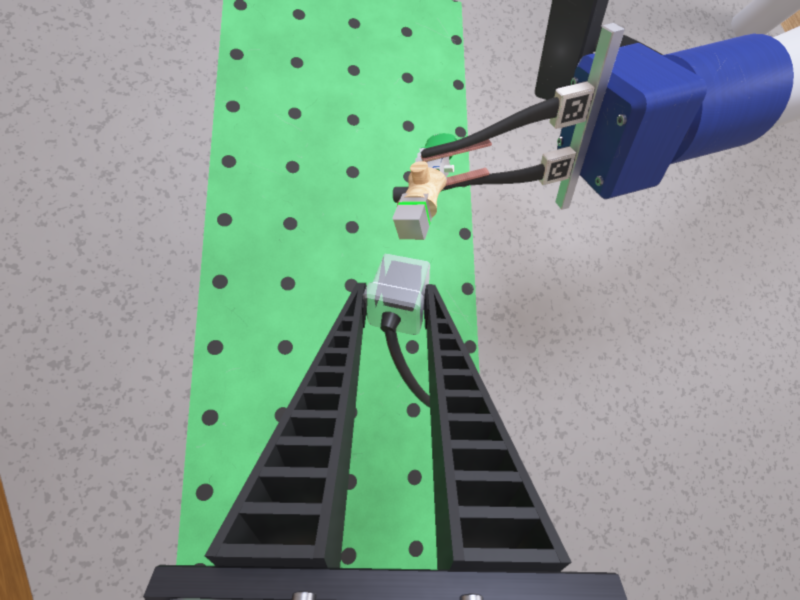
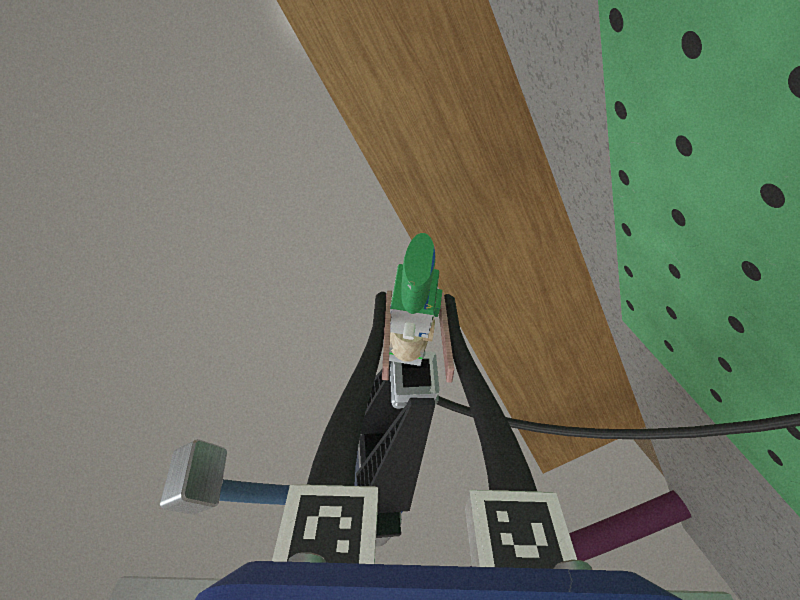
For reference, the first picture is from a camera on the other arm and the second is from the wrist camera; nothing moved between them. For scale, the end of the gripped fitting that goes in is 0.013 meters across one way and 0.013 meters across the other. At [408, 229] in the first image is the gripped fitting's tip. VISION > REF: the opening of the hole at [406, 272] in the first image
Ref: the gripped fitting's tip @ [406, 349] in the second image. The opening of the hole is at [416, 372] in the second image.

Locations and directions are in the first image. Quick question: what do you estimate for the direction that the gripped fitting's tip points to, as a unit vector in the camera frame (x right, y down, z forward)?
[-0.27, 0.79, -0.55]
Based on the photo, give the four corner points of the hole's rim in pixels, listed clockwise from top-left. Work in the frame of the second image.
[401, 359], [429, 358], [431, 386], [403, 387]
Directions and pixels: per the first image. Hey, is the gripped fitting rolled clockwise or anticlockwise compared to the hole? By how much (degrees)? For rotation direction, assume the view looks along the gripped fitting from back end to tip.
12° clockwise
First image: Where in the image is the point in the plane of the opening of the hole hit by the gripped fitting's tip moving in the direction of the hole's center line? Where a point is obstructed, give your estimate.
[396, 263]
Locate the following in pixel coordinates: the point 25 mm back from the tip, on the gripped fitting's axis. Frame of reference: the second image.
[410, 327]
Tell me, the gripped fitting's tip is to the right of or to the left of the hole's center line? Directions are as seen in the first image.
left
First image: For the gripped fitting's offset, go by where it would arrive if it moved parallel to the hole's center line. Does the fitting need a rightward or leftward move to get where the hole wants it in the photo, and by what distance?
Rightward, 5.8 mm
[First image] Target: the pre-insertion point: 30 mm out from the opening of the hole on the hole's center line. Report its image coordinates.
[423, 226]
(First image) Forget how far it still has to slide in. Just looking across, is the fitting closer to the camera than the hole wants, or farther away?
closer
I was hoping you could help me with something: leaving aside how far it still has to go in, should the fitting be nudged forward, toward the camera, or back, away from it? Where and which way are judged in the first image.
back
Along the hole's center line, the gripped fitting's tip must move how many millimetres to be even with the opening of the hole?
20.9 mm
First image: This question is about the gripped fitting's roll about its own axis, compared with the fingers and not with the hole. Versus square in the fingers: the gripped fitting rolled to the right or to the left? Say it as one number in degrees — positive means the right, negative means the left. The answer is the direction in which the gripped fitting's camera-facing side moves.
-7
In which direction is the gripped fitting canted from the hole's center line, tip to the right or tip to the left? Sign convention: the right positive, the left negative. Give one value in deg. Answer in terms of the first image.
0
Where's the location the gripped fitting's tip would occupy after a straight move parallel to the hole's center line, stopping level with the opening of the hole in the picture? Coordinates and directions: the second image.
[404, 363]
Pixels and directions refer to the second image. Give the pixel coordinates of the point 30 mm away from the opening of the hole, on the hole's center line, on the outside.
[421, 352]
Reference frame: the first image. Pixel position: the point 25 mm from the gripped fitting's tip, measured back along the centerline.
[421, 195]
